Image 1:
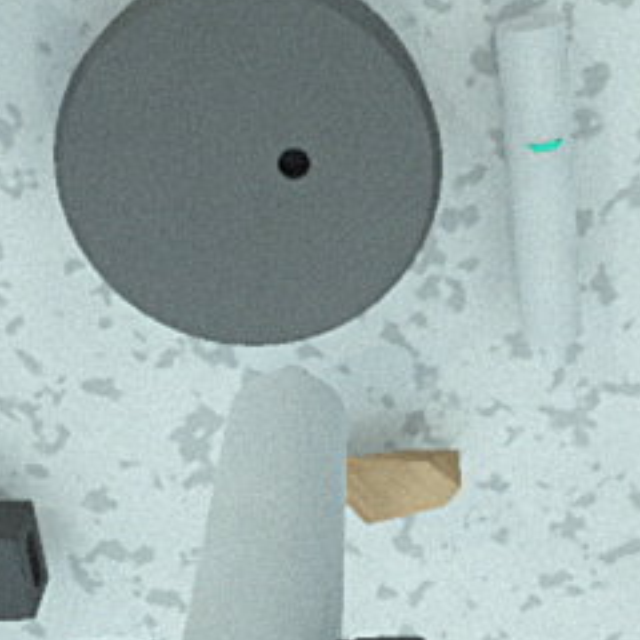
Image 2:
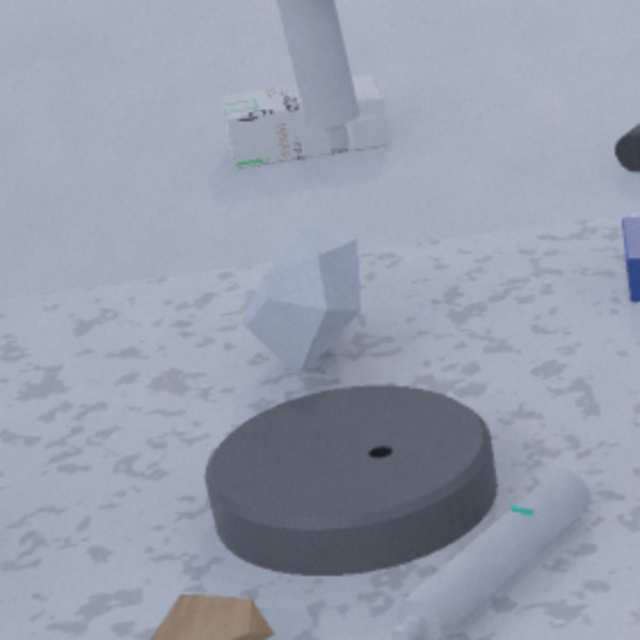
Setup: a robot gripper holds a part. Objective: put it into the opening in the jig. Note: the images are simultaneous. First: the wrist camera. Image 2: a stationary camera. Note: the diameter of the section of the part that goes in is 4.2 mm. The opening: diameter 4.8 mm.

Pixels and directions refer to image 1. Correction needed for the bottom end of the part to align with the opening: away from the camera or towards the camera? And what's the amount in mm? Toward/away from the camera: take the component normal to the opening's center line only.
2.1 mm away

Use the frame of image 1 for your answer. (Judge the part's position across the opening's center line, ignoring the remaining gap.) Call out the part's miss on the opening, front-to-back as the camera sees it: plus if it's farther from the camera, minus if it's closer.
-2.1 mm

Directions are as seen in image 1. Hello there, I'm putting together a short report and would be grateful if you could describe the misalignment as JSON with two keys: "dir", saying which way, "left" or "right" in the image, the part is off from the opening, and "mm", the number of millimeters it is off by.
{"dir": "right", "mm": 0.7}

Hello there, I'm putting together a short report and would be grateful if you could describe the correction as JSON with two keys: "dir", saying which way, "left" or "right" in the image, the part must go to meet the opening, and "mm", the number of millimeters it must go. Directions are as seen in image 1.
{"dir": "left", "mm": 0.7}

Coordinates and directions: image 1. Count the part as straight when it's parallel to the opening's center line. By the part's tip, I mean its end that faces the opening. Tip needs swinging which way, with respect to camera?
Away from the camera.

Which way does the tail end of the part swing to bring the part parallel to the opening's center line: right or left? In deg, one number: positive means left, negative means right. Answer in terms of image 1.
-2.5

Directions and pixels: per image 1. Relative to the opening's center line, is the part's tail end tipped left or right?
Left
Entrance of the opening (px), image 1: x=294, y=163
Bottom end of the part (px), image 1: x=292, y=382
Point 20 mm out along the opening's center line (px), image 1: x=292, y=211
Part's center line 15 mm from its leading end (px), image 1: x=280, y=485
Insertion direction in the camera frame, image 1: [-0.01, -0.48, 0.88]
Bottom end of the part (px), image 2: x=339, y=146
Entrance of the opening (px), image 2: x=380, y=452
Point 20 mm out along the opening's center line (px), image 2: x=366, y=368
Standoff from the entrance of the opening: 68.5 mm
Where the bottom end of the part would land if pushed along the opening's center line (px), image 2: x=390, y=449
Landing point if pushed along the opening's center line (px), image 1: x=299, y=150
